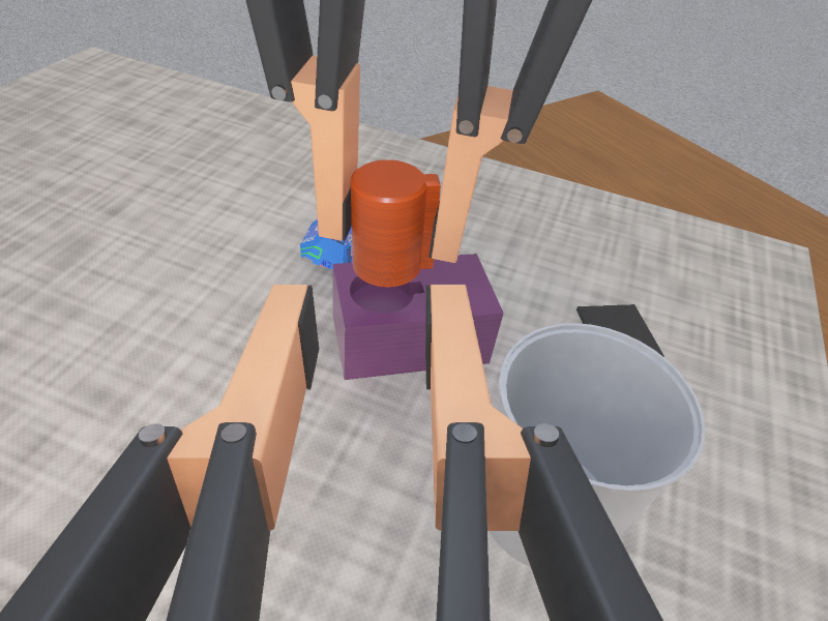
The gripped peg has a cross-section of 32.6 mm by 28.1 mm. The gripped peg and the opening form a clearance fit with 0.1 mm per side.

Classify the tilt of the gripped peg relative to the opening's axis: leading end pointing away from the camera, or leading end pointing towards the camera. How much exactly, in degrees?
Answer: 0.1 deg towards
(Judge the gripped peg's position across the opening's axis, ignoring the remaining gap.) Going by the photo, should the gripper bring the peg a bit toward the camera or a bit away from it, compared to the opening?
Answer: A bit away from the camera, 5.6 mm.
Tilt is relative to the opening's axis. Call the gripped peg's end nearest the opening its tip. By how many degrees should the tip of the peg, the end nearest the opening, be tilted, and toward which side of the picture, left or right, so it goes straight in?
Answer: 2.4° to the left
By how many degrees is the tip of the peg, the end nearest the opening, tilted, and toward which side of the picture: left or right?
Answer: 2.4° to the right
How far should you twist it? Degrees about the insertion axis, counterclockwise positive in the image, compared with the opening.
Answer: +6.6
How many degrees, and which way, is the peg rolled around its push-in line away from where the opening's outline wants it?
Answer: 6.6° clockwise.
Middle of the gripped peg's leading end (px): (386, 266)
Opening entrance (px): (381, 290)
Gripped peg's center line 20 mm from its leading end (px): (387, 226)
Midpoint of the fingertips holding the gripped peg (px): (392, 232)
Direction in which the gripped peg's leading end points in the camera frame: [-0.05, 0.71, 0.70]
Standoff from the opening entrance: 19.0 mm
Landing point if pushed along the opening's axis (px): (384, 299)
